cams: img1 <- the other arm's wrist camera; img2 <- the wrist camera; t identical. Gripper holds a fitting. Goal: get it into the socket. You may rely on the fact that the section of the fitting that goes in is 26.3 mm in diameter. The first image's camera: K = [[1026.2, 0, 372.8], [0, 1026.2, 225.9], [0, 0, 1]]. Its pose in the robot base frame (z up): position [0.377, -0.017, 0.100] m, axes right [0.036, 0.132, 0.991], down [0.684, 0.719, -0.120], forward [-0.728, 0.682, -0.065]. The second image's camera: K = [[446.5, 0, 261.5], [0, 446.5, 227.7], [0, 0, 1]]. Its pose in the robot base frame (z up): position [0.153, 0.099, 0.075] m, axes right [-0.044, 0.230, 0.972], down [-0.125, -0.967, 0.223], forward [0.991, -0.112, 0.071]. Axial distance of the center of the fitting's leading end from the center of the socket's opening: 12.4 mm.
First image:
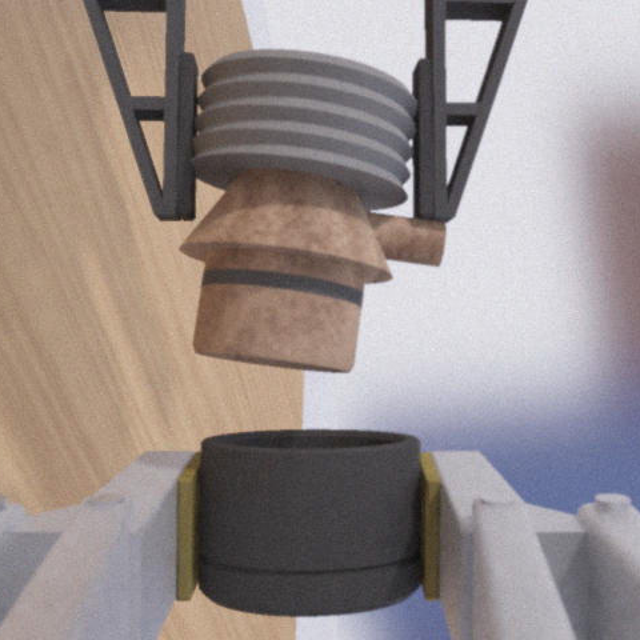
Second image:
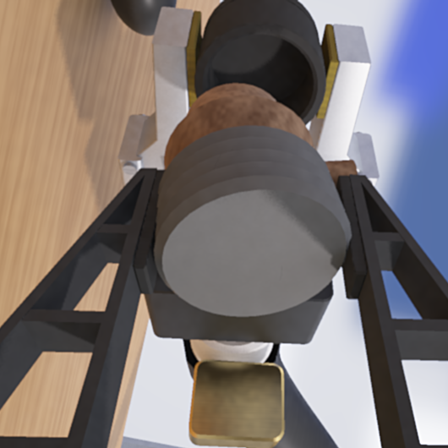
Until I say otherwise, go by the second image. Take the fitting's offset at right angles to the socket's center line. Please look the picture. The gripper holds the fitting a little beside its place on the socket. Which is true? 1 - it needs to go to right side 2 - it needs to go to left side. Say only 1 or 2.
1
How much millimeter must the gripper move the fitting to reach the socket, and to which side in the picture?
6.2 mm to the right
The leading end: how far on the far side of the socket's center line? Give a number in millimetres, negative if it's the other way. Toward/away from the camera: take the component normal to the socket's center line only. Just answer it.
4.6
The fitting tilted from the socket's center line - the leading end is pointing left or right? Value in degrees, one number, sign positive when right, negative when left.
-7
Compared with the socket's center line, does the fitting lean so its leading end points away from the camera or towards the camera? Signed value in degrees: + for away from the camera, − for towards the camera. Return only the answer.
5
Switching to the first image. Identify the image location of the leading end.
[272, 363]
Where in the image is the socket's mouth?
[311, 438]
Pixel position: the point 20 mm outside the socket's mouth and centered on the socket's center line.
[311, 316]
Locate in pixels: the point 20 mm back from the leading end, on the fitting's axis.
[290, 241]
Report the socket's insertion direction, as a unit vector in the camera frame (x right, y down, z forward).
[0.00, 0.99, -0.11]
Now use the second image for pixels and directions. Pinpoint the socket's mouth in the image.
[260, 89]
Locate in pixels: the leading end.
[234, 128]
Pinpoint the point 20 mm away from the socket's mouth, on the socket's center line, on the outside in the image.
[259, 133]
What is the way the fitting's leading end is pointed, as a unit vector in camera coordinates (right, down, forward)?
[-0.13, -0.69, 0.72]
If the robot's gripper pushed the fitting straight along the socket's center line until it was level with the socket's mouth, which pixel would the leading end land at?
[236, 102]
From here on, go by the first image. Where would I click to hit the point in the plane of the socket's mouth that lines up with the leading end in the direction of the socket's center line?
[272, 441]
